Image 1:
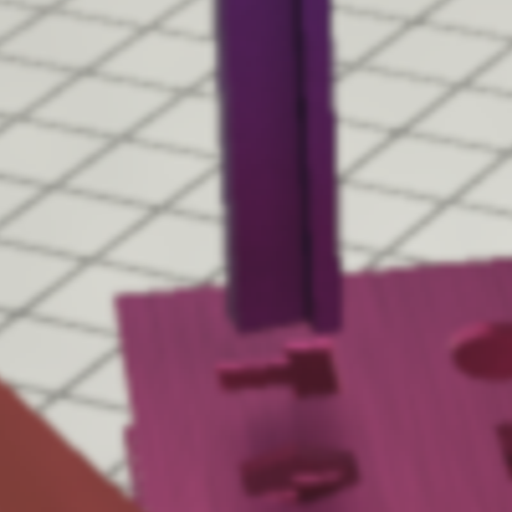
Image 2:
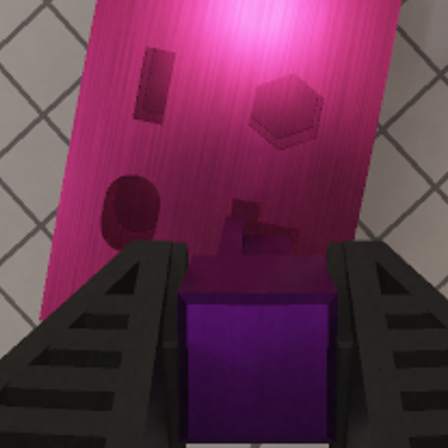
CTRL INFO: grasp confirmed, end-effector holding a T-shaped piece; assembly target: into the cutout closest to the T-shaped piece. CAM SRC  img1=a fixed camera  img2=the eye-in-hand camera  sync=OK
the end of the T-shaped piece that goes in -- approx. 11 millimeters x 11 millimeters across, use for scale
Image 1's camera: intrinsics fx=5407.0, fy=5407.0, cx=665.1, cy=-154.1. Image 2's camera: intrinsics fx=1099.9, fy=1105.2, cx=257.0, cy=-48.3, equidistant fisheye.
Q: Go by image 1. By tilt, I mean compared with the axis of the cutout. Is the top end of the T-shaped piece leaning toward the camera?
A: Yes
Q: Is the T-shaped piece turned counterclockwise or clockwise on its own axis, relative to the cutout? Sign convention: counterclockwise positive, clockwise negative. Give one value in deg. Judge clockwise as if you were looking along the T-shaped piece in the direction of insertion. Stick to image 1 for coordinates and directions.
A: 11
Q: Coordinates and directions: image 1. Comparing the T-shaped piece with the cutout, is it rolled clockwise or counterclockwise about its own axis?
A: counterclockwise
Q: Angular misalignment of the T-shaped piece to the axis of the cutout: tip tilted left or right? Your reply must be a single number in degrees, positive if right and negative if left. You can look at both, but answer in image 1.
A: -1
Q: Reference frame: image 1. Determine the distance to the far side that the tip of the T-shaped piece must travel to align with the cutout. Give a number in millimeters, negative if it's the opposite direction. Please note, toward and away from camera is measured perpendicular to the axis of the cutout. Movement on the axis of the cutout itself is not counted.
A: 0.0
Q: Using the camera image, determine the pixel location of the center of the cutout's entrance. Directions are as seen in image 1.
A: [278, 372]
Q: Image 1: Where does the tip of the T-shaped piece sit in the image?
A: [281, 319]
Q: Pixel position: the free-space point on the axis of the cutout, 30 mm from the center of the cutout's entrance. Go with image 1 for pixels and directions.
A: [262, 121]
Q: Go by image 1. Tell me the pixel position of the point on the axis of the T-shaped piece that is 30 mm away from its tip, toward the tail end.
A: [271, 75]
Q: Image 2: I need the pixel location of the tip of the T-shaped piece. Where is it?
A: [257, 247]
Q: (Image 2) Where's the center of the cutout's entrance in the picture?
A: [261, 240]
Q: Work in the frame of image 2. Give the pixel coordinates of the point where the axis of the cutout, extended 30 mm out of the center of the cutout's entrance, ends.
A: [261, 281]
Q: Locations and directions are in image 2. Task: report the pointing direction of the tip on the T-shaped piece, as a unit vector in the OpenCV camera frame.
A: [0.00, 0.13, 0.99]
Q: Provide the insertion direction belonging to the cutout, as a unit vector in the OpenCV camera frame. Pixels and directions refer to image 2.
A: [0.00, 0.05, 1.00]
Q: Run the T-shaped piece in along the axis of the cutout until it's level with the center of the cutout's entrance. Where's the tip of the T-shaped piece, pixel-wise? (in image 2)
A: [257, 239]
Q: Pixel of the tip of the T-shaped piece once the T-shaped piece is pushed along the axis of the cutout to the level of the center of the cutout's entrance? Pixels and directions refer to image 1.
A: [284, 372]
